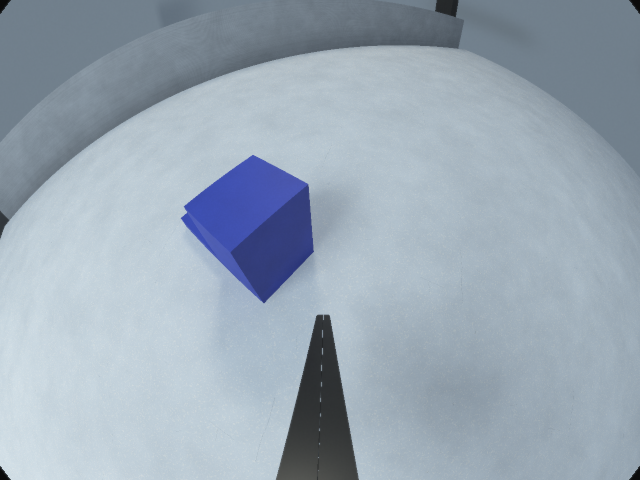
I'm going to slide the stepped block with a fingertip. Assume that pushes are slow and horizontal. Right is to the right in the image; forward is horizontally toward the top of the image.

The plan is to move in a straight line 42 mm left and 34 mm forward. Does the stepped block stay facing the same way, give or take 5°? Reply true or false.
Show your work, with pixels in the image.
The push goes from (323, 317) to (247, 257).
In the image, it goes mostly left.
The center of mass is at (248, 229). Projected to the push's height, it's at (245, 220).
The push's line passes below the center of mass.
Pushing left, below the center of mass, turns it clockwise.
Answer: false
